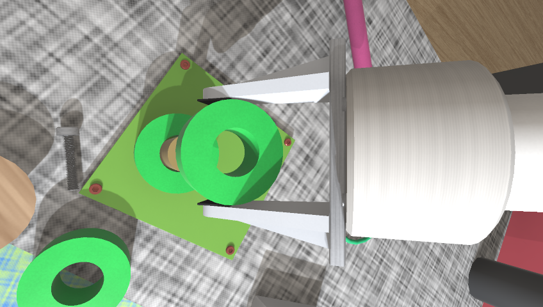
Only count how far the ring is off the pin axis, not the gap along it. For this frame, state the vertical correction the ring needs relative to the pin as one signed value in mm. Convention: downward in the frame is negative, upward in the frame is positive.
-0.8 mm

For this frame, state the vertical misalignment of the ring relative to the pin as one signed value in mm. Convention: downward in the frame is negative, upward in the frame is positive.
+0.8 mm

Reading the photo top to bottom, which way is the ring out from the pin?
Toward the top

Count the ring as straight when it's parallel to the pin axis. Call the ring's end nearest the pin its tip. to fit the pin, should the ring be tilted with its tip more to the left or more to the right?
left

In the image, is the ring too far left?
No

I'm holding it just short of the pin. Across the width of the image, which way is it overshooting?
To the right.
